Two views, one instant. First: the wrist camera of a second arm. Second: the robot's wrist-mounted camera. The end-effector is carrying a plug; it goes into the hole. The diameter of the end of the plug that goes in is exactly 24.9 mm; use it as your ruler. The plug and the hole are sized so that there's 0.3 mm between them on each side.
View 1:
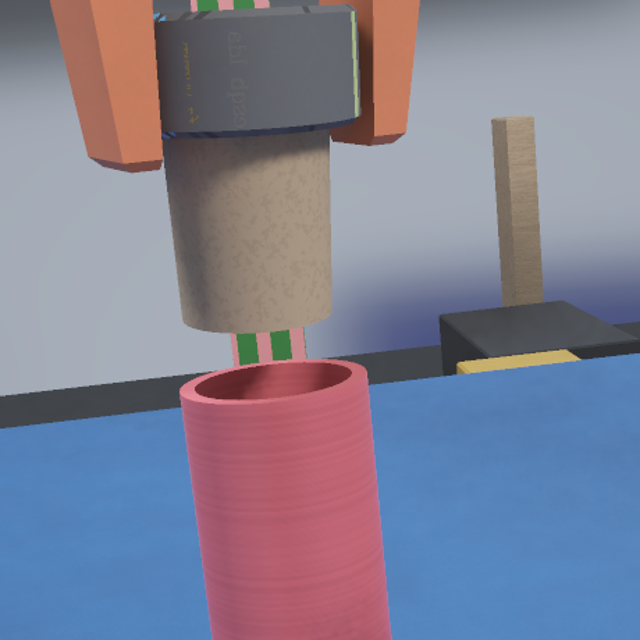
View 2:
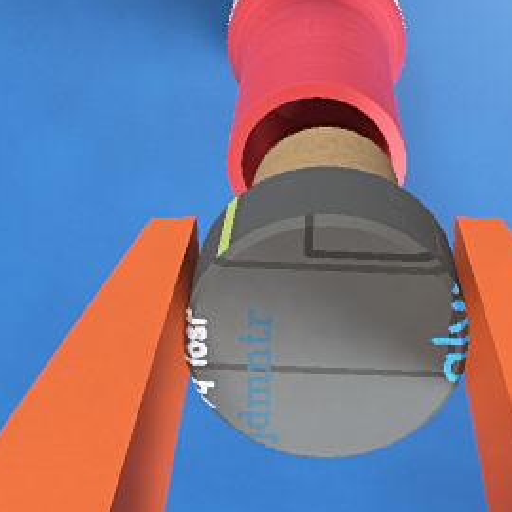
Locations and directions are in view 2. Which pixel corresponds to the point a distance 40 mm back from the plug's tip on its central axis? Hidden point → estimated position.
[326, 326]
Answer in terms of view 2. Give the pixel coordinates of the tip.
[326, 196]
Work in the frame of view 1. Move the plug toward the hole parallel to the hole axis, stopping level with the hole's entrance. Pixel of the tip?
[265, 382]
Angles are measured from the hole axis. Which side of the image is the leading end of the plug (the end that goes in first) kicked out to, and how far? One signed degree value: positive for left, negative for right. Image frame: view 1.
2.6°
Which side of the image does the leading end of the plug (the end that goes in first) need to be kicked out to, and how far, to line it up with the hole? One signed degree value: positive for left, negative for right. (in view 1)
-2.6°
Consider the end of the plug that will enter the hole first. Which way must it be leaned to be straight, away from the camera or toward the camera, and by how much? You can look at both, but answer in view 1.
Toward the camera, 4.2°
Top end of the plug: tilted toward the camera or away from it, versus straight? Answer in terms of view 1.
Toward
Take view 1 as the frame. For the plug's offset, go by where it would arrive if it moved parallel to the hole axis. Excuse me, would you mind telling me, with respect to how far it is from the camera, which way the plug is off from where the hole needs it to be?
Too near the camera
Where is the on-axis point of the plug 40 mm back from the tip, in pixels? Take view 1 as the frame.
[239, 49]
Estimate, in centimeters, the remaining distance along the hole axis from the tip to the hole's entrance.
1.1 cm
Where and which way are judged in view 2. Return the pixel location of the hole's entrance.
[316, 166]
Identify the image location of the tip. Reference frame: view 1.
[257, 314]
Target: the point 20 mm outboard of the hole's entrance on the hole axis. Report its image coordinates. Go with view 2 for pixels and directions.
[316, 225]
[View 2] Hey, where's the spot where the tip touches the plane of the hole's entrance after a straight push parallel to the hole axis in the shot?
[325, 165]
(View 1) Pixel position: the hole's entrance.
[273, 380]
